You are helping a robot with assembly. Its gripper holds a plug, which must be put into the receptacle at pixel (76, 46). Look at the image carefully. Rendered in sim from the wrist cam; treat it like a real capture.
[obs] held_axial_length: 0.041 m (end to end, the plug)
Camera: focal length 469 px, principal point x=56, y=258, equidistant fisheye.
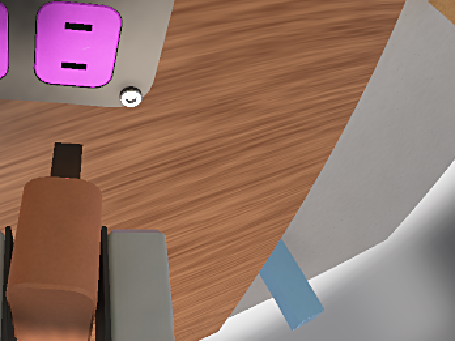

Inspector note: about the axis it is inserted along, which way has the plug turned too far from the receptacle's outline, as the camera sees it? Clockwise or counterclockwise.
counterclockwise
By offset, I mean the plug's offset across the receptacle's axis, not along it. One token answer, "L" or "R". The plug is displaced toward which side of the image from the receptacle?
L
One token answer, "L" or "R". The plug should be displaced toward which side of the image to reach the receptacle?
R
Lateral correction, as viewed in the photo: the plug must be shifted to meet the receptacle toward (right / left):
Right
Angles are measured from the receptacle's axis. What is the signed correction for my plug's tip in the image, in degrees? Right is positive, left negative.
-3°
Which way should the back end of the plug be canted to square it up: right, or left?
It should be canted right.
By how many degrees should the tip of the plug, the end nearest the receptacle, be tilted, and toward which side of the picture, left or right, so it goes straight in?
3° to the left
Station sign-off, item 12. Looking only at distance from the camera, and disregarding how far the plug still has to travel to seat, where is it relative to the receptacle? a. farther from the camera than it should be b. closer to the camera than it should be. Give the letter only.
a
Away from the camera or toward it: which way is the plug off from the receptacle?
away
